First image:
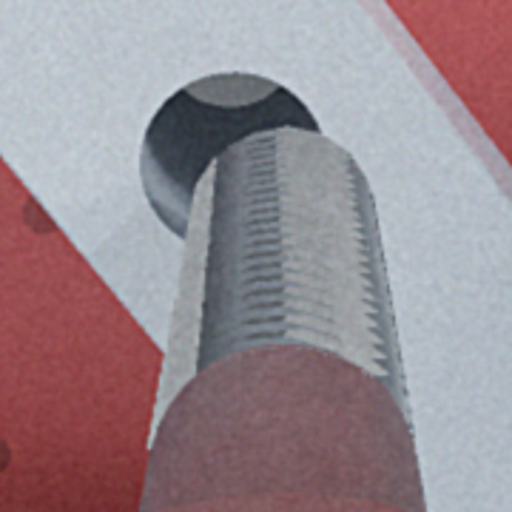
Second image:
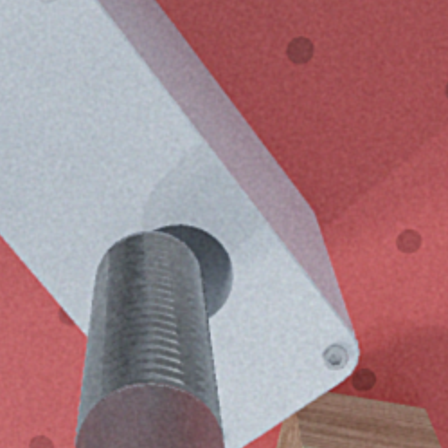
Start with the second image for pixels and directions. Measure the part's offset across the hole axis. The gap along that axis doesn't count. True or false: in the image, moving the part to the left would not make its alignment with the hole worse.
False
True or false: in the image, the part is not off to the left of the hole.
False
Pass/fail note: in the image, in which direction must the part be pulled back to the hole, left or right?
Right
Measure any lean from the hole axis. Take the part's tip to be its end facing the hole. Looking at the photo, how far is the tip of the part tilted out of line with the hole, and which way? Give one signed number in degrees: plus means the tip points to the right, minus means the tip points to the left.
-2°
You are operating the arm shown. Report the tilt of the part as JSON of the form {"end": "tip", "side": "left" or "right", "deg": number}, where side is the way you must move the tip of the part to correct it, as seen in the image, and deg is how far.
{"end": "tip", "side": "right", "deg": 2}
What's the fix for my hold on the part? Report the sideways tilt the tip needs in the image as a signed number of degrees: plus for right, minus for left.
2°
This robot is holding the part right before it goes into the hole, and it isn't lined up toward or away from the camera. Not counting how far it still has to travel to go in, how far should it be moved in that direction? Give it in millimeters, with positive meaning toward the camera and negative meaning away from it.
-2.8 mm
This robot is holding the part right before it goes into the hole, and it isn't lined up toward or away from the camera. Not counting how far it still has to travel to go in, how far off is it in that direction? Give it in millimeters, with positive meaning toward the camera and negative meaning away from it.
+2.8 mm
